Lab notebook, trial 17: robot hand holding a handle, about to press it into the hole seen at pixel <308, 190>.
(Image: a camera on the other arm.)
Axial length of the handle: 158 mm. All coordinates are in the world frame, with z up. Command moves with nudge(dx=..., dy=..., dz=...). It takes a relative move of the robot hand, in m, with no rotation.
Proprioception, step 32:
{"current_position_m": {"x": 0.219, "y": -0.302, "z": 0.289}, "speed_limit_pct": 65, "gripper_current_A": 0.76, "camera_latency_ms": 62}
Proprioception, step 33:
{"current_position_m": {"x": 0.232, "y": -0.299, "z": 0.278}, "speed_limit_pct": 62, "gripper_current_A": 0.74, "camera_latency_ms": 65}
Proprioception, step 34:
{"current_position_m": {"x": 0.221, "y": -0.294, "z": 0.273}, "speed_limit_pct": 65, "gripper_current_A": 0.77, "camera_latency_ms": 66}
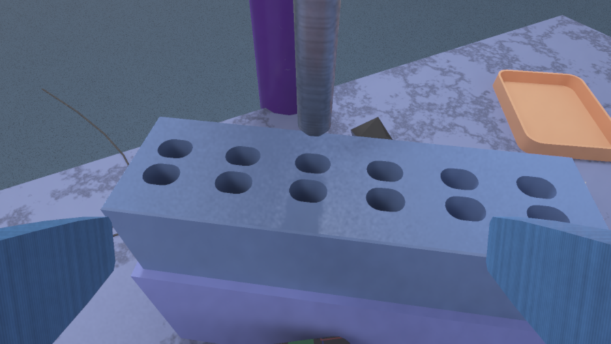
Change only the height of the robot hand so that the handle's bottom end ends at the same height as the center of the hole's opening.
nudge(dx=0.000, dy=0.000, dz=-0.018)
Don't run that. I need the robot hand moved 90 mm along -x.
nudge(dx=-0.090, dy=0.000, dz=0.000)
